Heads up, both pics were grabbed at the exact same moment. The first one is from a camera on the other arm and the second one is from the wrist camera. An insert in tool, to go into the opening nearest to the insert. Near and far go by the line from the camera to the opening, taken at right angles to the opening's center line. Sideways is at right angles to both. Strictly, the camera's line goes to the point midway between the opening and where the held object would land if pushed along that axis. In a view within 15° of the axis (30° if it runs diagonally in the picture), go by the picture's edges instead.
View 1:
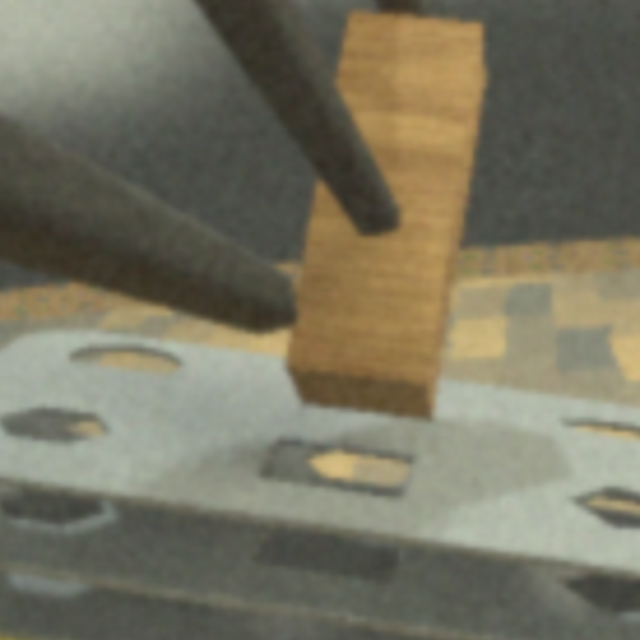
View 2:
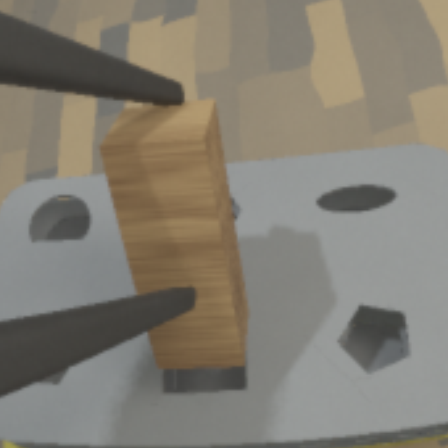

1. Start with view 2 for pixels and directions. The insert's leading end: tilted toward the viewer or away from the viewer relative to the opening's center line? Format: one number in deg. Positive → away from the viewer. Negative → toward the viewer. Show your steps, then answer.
Leading end at (205,339)
50 mm back along its center line: (175,199)
If it were straight, that would be at (169,278)
The difference has a component of 78.6 px away from the viewer
At about 3.47 px/mm, that's 78.6 / 3.47 = 22.7 mm
Its back end leans asin(22.7 / 50) = 27° that way, so its leading end points toward the viewer
So: -27
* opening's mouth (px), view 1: (338,465)
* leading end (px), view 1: (361,394)
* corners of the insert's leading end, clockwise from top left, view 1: (284,365), (427,383), (432,421), (301,404)
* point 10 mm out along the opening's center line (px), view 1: (344,414)
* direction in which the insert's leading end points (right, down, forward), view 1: [-0.14, 0.97, -0.17]
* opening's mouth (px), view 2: (204,352)
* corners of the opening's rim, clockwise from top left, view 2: (165,317), (243,312), (245,388), (164,392)
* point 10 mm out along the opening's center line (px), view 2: (198,343)
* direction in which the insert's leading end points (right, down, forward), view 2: [0.13, 0.93, 0.35]
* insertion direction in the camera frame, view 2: [0.13, 0.61, 0.78]
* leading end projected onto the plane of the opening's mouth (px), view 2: (212,351)
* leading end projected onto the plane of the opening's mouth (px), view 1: (353,467)
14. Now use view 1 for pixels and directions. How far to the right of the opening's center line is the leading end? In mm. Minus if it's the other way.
2.8
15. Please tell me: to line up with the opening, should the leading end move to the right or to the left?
left
